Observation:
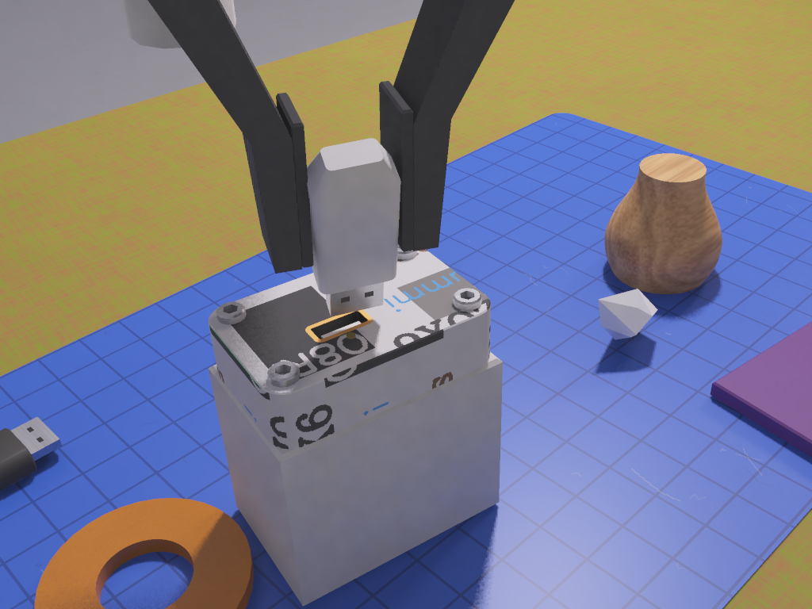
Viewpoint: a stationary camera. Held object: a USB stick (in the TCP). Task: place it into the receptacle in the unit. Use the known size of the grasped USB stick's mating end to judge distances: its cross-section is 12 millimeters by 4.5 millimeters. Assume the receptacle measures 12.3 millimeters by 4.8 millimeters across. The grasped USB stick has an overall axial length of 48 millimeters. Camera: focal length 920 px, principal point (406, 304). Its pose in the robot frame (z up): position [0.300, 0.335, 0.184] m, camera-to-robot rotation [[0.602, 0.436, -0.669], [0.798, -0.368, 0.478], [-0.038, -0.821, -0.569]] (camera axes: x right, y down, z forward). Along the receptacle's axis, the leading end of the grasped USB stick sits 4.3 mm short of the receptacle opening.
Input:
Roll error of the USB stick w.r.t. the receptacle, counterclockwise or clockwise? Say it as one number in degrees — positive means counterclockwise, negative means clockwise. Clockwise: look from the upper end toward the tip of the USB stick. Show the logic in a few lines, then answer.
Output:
Across its tip, its midline runs from (328, 309) to (380, 297)
Matched to the receptacle, that would run from (331, 315) to (377, 291)
So it's rolled about 16° clockwise
Final answer: -16
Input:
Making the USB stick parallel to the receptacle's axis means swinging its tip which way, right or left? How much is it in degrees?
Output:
right, 2 degrees
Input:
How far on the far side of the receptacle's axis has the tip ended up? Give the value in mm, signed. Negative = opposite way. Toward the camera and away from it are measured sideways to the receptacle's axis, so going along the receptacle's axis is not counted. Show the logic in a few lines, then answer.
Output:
Tip at (354, 303), receptacle at (339, 324)
Gap along the axis ≈ 4.3 mm
Pushed straight in, it lands at (356, 319)
Its miss has a component of 4.4 px farther from the camera
Scale that way ≈ 2.6 px/mm
Offset = 4.4 / 2.6 = 1.7 mm
Final answer: 1.7
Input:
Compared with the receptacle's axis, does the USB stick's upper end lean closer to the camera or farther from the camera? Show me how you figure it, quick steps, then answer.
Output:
If it were straight, the USB stick would be seen about 56° from end-on
It's seen about 34° from end-on
Its upper end leans 56 - 34 = 22° closer to the camera, so its tip points farther from the camera
Final answer: closer
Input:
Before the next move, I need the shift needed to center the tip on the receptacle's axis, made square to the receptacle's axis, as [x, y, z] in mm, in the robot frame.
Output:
[-0.5, -4.1, 0.0]
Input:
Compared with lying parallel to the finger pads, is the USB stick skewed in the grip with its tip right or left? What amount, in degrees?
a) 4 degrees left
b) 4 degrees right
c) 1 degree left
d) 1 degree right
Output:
b
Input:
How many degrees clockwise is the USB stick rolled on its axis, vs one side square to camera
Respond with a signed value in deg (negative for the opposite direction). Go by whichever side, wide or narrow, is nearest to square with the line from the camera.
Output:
-14
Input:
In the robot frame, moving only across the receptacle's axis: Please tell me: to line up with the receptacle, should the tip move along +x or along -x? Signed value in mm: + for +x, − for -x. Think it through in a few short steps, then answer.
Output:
Move right ≈ -3.8 mm, along [0.52, 0.86, 0.00]
Move farther from the camera ≈ -1.7 mm, along [-0.86, 0.52, 0.00]
x: -3.8 × 0.52 + -1.7 × -0.86 = -0.5 mm
Final answer: -0.5
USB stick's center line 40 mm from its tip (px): (352, 182)
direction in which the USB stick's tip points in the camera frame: [-0.04, 0.56, 0.83]
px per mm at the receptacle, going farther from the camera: 2.6
